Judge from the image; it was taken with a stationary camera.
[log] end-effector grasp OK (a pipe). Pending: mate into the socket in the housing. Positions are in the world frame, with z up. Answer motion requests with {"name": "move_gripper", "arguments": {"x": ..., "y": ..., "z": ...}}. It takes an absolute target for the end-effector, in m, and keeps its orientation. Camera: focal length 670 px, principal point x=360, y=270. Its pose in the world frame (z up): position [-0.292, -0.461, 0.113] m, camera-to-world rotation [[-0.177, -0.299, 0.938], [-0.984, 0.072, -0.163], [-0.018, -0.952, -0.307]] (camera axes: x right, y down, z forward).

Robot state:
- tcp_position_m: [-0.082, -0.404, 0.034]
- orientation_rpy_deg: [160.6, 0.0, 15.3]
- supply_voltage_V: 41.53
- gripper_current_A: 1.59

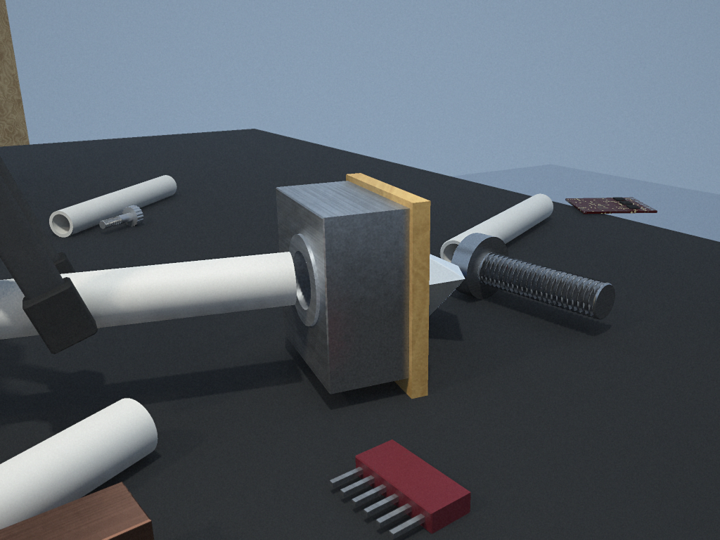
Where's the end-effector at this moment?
[-0.082, -0.404, 0.034]
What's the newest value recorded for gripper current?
1.59 A
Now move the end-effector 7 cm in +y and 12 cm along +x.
{"name": "move_gripper", "arguments": {"x": 0.038, "y": -0.334, "z": 0.034}}
